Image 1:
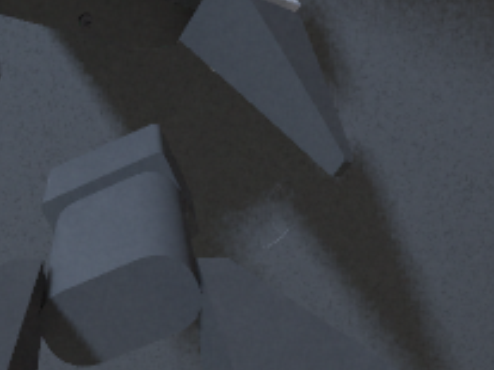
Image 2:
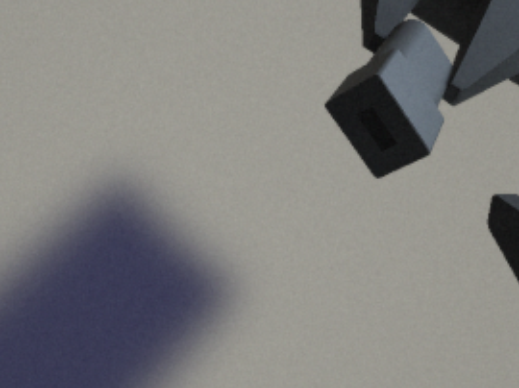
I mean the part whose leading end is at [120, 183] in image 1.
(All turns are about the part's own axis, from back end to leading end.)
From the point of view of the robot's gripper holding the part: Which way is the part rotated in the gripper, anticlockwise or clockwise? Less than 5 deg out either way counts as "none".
anticlockwise
